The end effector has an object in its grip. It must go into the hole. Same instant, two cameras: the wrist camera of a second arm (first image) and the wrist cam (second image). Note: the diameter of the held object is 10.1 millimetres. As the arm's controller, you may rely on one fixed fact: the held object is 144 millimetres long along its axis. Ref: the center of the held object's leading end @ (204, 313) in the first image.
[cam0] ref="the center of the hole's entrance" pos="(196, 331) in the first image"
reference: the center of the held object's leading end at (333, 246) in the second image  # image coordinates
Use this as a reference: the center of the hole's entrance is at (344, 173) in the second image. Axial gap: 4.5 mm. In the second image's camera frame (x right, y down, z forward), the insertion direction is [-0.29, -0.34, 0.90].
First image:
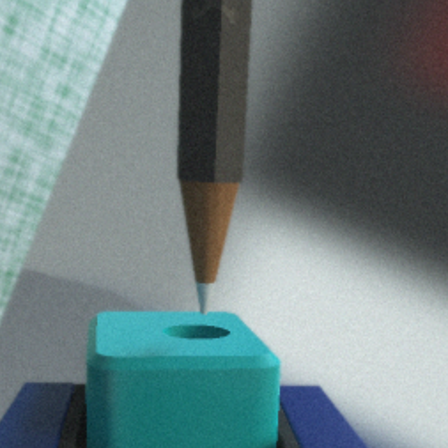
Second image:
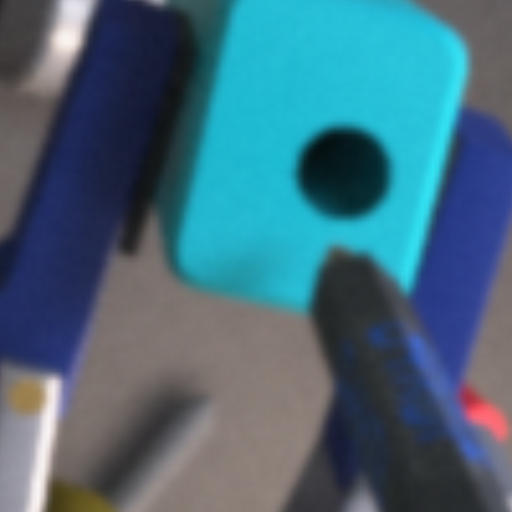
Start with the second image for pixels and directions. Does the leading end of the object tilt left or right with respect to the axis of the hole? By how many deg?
right, 1°
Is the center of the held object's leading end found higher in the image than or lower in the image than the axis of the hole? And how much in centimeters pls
lower, 0.7 cm
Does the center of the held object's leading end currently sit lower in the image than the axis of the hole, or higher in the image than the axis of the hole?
lower
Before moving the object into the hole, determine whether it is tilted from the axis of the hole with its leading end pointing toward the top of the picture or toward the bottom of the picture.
up
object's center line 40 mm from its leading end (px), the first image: (215, 20)
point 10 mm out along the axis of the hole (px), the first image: (198, 270)
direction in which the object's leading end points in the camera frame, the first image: [-0.04, 0.95, 0.31]
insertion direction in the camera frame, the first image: [-0.03, 0.97, 0.25]
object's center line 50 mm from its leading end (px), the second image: (394, 393)
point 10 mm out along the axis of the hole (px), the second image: (355, 190)
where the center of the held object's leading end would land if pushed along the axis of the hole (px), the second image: (328, 237)
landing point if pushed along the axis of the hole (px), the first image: (203, 342)
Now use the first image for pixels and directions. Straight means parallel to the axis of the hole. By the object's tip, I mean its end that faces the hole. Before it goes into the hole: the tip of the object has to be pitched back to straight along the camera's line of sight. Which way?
Toward the lens
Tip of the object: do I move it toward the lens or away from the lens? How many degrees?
Toward the lens, 3°
